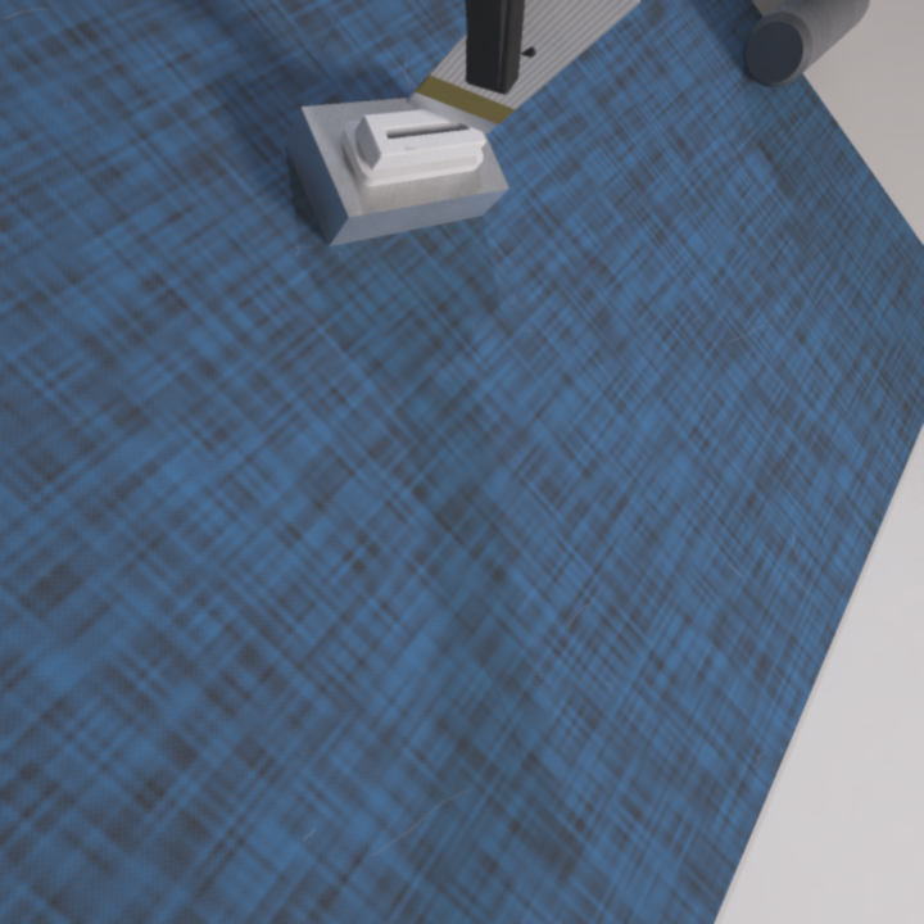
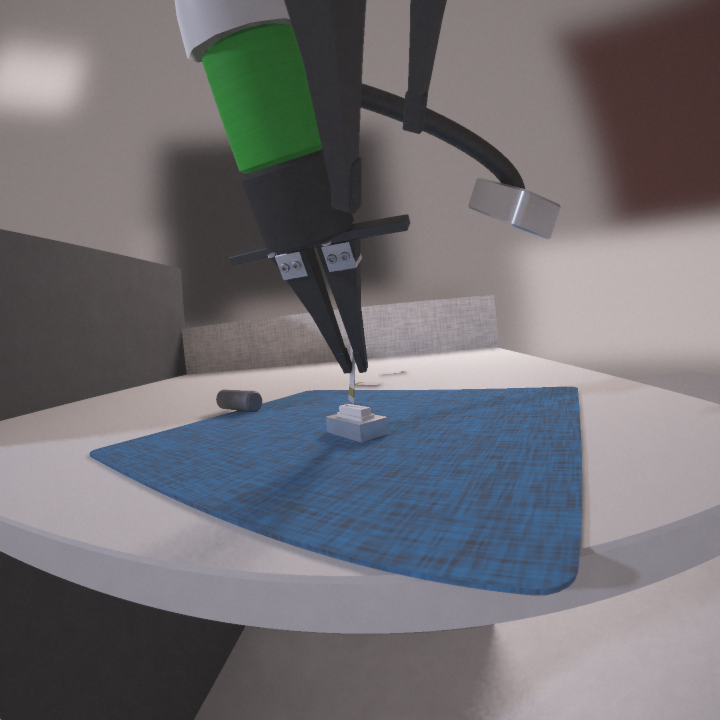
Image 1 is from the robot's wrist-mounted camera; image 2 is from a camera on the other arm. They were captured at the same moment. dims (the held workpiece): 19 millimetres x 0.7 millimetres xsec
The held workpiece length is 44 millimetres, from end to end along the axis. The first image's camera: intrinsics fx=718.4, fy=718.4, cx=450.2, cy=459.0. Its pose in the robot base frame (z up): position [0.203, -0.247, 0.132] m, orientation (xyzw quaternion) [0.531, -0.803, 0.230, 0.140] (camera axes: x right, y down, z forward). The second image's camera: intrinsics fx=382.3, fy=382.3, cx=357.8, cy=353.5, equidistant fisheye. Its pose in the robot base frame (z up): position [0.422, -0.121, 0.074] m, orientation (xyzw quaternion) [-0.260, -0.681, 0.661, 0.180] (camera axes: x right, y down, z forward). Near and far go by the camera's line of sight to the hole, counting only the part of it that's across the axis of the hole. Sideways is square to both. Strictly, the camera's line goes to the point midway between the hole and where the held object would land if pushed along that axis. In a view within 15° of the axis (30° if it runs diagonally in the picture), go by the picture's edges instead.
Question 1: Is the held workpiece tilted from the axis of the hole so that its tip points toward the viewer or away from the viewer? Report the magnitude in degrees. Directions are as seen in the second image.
Toward, 3 degrees
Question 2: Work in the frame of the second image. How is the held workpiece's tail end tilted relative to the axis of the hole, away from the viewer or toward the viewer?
Away
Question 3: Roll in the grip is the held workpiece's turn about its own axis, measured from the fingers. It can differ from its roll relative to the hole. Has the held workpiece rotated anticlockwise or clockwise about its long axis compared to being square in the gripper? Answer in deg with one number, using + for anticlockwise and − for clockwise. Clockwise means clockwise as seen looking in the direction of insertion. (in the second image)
32
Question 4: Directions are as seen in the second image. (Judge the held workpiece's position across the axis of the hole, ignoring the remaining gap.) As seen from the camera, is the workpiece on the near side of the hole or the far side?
far
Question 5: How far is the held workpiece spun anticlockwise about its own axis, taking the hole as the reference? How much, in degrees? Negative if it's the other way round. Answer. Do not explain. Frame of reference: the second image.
-25
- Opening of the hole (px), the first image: (428, 128)
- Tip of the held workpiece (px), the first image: (448, 117)
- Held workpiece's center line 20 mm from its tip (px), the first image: (504, 62)
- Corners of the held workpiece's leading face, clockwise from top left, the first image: (406, 99), (487, 130), (487, 133), (406, 103)
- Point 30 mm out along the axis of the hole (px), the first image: (507, 19)
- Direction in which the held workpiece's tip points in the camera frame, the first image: [-0.50, 0.07, 0.86]
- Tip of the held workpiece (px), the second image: (351, 401)
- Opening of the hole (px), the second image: (354, 406)
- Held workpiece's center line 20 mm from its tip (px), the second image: (352, 373)
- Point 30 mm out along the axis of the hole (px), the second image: (350, 364)
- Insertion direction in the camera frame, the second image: [0.10, 0.99, 0.06]
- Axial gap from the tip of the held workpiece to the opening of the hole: 3.3 mm
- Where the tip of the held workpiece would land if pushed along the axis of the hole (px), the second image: (351, 406)
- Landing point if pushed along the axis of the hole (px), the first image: (441, 127)
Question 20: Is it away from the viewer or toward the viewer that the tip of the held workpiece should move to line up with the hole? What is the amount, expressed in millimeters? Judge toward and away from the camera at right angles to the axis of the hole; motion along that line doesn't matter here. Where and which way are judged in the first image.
Toward, 2.7 mm
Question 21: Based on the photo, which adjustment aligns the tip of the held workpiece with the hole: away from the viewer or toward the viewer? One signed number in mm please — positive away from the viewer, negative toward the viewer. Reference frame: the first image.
-2.7
